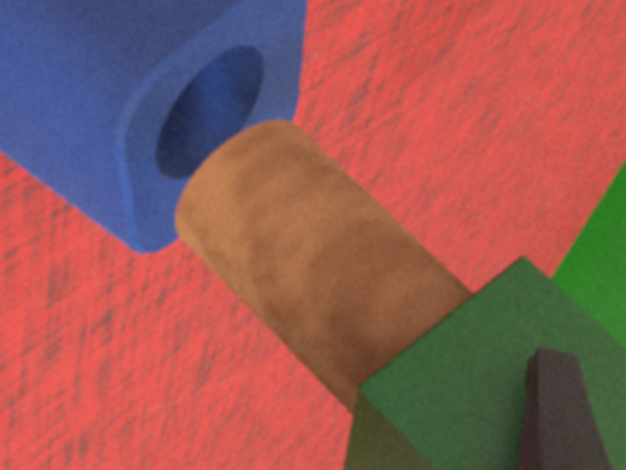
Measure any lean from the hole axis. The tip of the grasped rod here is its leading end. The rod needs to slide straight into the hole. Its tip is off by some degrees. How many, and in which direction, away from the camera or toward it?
7 degrees, away from the camera.
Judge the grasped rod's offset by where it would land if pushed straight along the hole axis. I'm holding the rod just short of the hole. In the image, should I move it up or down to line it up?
up
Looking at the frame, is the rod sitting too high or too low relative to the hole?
Too low
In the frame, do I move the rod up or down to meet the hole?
up
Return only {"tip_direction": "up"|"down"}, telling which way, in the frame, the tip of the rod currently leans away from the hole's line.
{"tip_direction": "up"}
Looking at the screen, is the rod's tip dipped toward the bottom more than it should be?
No
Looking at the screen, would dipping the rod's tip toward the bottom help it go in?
Yes
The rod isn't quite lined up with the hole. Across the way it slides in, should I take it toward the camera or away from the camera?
away
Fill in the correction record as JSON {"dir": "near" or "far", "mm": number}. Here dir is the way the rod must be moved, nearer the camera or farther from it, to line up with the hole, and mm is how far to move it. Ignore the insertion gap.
{"dir": "far", "mm": 4}
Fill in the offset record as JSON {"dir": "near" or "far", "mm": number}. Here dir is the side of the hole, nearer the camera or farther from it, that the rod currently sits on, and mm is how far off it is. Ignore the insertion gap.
{"dir": "near", "mm": 4}
